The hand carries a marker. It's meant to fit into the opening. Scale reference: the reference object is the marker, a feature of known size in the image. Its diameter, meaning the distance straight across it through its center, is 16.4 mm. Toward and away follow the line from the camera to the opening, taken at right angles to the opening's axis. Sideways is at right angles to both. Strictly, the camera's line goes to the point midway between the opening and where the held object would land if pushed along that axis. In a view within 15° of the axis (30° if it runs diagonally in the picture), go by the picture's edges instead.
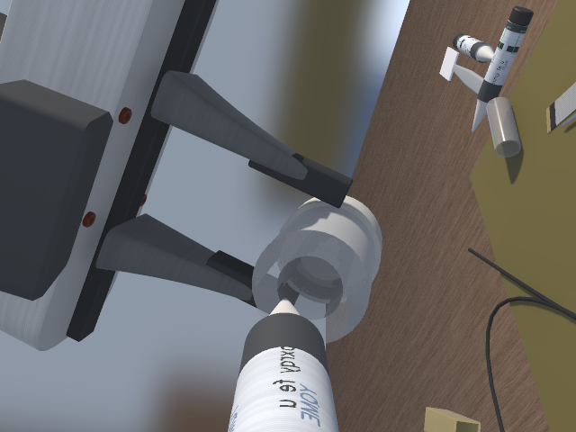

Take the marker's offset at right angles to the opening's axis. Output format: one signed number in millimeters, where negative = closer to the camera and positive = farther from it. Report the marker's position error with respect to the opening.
5

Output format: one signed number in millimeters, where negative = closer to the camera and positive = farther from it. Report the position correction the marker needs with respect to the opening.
-5

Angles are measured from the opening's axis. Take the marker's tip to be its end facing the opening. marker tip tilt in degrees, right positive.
-10

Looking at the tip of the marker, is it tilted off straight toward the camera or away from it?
Away

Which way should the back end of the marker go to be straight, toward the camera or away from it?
Away from the camera, by 6°.
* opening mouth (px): [309, 288]
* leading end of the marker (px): [285, 300]
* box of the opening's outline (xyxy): [277, 256, 342, 319]
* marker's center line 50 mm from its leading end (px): [283, 398]
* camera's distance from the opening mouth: 14.4 cm
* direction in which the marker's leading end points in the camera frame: [0.00, -0.17, 0.98]
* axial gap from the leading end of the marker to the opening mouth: 3 mm
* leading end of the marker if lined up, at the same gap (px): [307, 291]
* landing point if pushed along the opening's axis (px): [287, 297]
